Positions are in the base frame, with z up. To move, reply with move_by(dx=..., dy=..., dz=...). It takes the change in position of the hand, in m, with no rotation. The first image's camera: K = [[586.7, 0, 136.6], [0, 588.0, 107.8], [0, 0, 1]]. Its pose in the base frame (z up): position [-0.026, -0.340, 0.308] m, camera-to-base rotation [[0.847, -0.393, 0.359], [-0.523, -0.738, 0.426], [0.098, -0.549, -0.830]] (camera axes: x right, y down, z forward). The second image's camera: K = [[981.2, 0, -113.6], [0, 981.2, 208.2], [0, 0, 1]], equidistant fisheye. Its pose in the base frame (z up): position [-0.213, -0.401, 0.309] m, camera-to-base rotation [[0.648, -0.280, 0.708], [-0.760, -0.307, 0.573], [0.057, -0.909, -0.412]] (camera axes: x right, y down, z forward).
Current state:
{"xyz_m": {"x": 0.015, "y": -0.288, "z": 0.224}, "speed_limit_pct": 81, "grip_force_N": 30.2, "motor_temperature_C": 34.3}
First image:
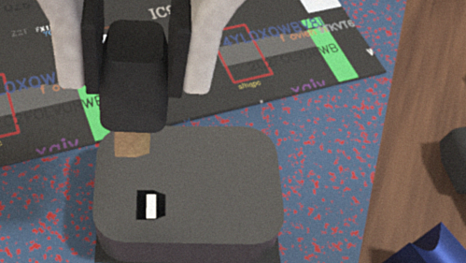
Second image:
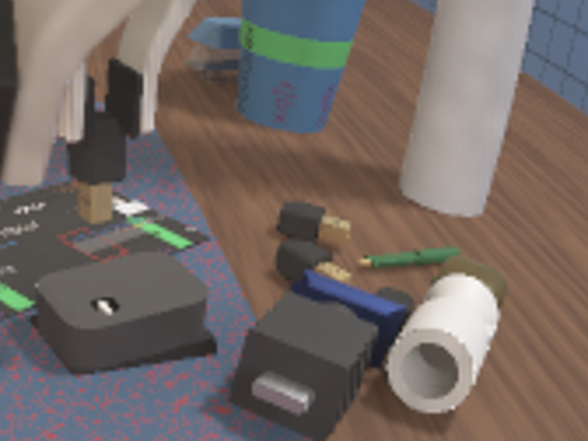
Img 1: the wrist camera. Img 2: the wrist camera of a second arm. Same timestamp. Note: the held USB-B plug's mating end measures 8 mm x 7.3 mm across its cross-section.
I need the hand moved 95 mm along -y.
move_by(dx=0.000, dy=-0.095, dz=0.000)
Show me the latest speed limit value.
81%
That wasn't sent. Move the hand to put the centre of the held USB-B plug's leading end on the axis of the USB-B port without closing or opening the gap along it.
move_by(dx=0.002, dy=-0.003, dz=0.000)
